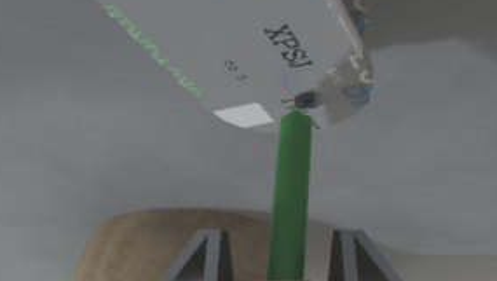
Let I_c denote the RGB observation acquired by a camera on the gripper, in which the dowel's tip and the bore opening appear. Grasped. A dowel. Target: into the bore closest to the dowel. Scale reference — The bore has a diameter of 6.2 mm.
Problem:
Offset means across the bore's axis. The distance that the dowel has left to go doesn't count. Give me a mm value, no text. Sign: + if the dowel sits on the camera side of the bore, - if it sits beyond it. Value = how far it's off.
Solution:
2
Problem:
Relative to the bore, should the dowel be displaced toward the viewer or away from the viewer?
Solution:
Away from the viewer
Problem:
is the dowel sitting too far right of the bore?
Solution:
no
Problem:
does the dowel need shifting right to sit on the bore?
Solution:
yes
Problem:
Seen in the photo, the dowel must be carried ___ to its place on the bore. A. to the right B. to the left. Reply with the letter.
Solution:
A
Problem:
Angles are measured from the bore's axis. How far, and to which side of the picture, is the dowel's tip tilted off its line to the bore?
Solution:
4° to the right
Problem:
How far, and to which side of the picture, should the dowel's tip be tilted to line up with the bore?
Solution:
4° to the left
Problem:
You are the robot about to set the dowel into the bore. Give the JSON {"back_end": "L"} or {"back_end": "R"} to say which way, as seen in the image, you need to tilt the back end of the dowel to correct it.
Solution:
{"back_end": "R"}
